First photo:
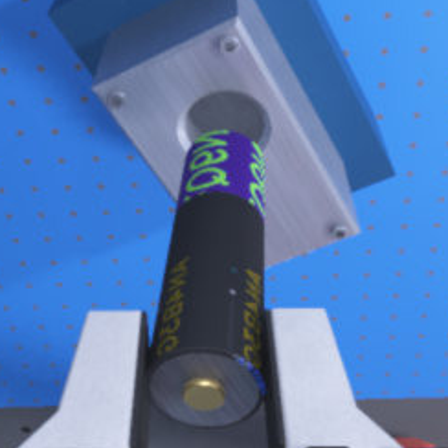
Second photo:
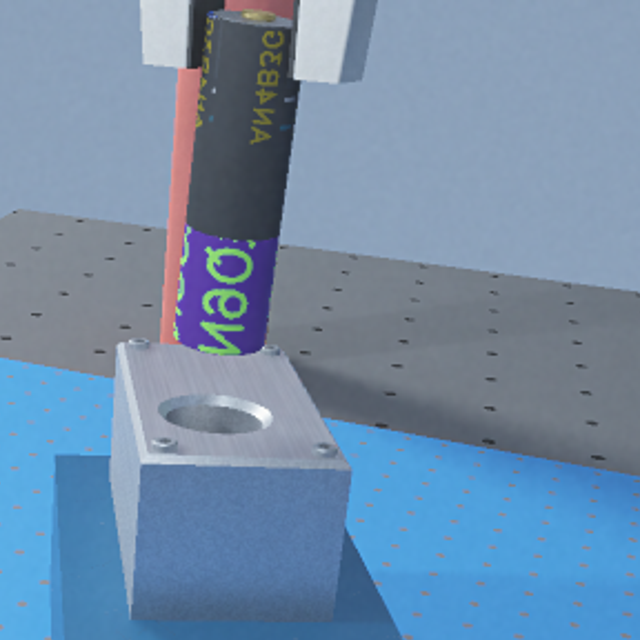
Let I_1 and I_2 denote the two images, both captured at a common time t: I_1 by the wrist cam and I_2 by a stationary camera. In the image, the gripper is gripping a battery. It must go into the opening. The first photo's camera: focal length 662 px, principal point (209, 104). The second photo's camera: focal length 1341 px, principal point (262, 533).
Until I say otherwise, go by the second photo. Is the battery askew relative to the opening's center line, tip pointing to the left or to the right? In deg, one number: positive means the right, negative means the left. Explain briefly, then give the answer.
Tip at (219, 340)
50 mm back along its center line: (246, 117)
If it were straight, that would be at (238, 114)
The difference has a component of 7.7 px to the right
At about 4.69 px/mm, that's 7.7 / 4.69 = 1.6 mm
Its tail end leans asin(1.6 / 50) = 2° that way, so its tip points to the left
So: -2
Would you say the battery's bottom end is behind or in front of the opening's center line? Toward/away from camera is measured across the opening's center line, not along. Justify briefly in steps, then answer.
The second photo: tip at (219, 340), opening at (215, 413)
The first photo: tip at (224, 163), opening at (224, 129)
Let g be the gap along the axis, d the offset away from the second photo's camera, and s the offset to the right in the second photo
s ≈ -0.6 mm
In the second photo it looks 16.8 mm out along the axis: 0.94 g + 0.33 d = 16.8
In the first photo it looks 8.9 mm out along the axis: 0.55 g + 0.79 d + 0.28 s = 8.9
Solving: g = 18.3 mm, d = -1.3 mm
So: In front
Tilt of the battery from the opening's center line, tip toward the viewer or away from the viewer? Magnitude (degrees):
3 degrees away
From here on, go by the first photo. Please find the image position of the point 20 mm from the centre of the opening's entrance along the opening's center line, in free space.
(224, 171)
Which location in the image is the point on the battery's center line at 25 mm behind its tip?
(219, 224)
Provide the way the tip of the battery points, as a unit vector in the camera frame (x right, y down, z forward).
[0.07, -0.48, 0.87]
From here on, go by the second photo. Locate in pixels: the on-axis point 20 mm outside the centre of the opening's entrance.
(222, 331)
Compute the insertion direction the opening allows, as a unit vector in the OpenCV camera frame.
[-0.10, 0.91, 0.41]
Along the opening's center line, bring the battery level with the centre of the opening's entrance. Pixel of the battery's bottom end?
(212, 414)
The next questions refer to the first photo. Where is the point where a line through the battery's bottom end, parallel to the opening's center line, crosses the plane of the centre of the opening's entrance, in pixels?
(224, 126)
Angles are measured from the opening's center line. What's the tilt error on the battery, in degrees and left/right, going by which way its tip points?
3° right
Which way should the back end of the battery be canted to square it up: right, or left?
It should be canted right.
